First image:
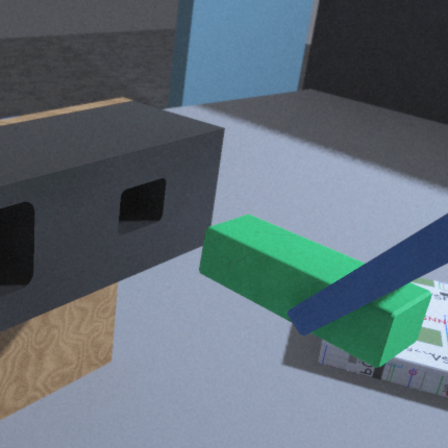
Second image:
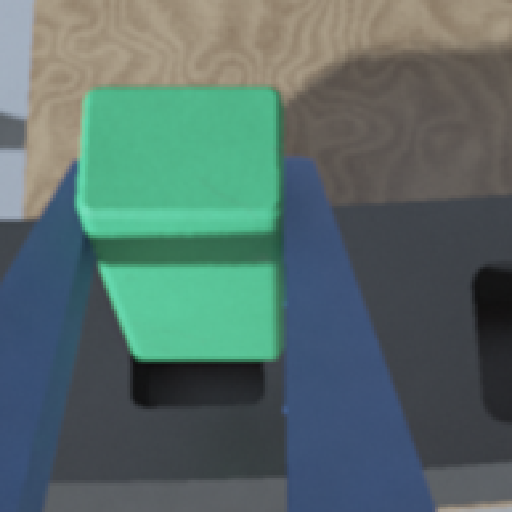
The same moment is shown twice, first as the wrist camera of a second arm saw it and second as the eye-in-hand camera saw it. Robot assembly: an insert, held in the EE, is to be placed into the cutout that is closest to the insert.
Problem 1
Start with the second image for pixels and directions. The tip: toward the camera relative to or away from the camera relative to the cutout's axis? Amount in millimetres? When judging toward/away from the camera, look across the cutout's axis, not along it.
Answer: 3.5 mm toward
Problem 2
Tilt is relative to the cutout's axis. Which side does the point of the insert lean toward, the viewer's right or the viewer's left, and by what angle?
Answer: The viewer's left, 2°
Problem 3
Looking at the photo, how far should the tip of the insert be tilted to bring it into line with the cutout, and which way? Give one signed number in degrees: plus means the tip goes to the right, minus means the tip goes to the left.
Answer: 2°
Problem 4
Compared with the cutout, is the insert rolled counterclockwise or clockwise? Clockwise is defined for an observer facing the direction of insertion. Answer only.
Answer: clockwise
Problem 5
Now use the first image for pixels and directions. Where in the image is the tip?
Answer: (223, 242)
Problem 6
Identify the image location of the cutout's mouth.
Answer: (142, 206)
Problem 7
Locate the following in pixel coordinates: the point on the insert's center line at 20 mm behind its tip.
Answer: (291, 275)
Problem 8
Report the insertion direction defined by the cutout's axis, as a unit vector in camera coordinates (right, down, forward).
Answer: [-0.64, -0.33, 0.69]
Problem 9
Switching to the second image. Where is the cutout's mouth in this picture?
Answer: (196, 358)
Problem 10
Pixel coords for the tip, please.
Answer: (208, 308)
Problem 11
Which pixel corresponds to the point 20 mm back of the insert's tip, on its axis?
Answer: (198, 252)
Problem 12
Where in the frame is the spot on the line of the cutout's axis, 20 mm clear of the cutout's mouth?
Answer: (182, 319)
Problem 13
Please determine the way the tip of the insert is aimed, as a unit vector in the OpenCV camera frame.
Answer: [0.01, 0.52, 0.86]
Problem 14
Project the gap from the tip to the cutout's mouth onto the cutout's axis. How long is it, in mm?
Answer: 32.4 mm
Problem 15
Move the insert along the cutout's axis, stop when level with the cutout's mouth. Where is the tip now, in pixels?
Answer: (227, 373)
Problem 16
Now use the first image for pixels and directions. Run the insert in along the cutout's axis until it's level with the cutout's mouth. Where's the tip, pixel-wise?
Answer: (132, 202)
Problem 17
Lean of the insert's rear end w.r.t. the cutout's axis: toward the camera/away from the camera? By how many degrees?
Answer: 1° toward
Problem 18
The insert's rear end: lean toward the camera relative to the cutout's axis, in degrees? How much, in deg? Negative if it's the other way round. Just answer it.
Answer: 1
